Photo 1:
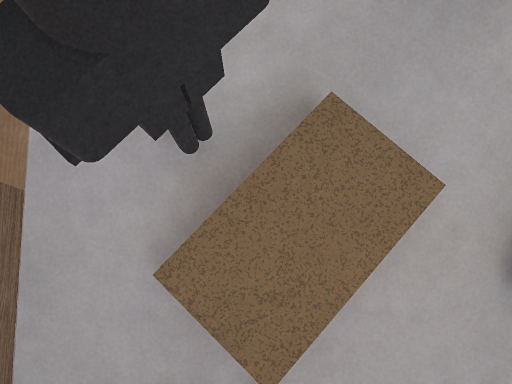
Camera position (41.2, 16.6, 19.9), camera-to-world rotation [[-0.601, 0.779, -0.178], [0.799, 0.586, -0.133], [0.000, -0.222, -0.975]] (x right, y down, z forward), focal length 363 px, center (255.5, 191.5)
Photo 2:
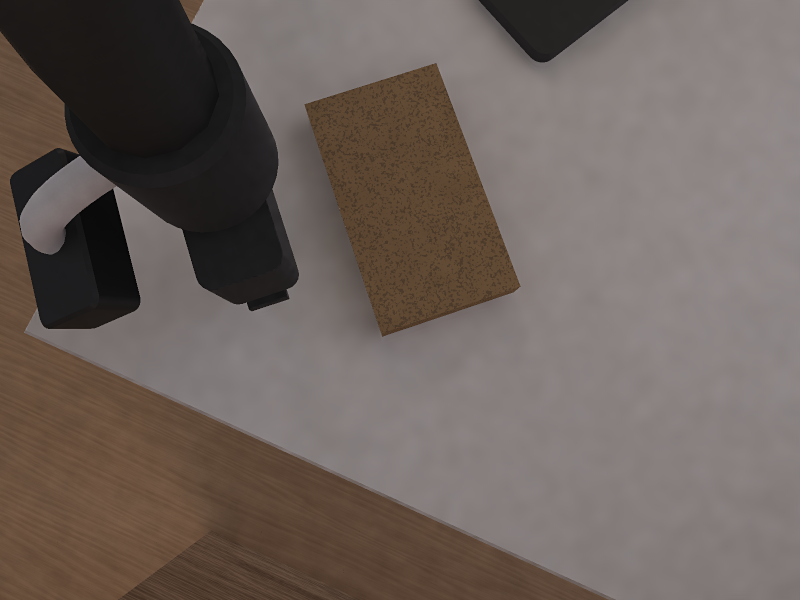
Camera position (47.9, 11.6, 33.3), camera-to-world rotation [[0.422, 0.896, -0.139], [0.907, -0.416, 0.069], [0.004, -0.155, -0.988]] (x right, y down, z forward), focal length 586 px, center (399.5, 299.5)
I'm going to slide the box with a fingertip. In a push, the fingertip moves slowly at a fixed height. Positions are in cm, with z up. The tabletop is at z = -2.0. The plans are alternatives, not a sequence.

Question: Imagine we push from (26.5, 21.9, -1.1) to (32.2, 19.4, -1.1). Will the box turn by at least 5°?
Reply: No.

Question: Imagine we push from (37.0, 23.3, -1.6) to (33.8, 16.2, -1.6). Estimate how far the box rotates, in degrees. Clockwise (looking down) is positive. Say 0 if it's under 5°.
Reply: -37

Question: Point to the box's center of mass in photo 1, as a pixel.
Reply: (300, 230)

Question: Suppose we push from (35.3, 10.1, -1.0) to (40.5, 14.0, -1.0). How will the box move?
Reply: It slides, and turns counterclockwise by about 15° (seen from above).

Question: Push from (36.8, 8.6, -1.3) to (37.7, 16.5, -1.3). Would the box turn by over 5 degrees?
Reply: No

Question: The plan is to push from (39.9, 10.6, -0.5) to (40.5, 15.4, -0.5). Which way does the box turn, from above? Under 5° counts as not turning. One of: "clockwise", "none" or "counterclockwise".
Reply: counterclockwise
